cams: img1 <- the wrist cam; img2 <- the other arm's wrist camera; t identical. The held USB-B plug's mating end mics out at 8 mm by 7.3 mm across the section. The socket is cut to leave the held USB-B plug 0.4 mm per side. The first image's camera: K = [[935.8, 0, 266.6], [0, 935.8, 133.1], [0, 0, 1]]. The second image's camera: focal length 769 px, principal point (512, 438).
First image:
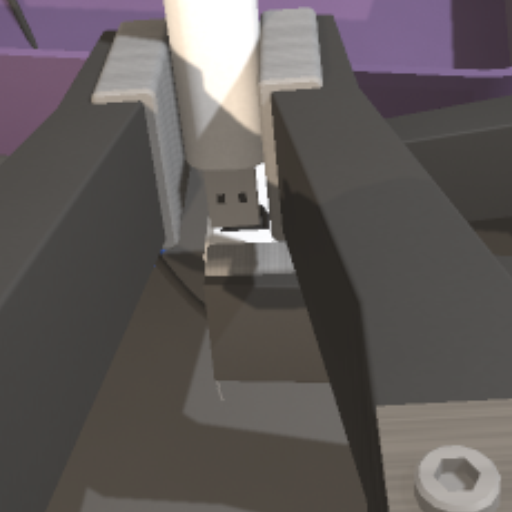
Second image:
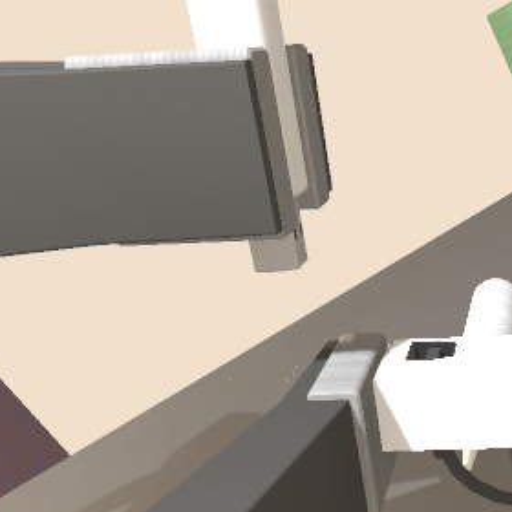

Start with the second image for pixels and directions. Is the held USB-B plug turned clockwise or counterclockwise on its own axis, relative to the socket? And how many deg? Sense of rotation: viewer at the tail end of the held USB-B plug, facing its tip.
0°
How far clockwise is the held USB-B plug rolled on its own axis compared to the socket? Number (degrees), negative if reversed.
0
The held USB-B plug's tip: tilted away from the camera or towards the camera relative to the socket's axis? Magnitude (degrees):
0°
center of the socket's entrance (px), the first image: (245, 218)
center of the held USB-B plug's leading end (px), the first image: (236, 215)
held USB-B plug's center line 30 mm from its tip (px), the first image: (216, 51)
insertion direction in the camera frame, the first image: [0.08, 0.87, 0.48]
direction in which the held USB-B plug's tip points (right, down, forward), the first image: [0.08, 0.87, 0.48]
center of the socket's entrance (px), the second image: (432, 350)
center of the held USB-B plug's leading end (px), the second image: (283, 265)
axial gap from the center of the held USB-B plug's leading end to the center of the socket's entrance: 0.0169 m
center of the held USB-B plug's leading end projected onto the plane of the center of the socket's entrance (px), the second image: (300, 356)
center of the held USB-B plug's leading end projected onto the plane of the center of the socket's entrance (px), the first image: (245, 294)
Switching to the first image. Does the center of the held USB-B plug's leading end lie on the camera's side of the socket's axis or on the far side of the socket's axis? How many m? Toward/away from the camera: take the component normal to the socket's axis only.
camera's side, 0.0242 m
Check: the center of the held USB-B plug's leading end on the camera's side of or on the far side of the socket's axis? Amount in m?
camera's side, 0.0242 m
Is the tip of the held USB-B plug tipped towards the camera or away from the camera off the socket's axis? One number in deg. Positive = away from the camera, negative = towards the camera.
0
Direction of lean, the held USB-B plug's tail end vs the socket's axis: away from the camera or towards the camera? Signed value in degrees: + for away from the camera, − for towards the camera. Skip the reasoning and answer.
0
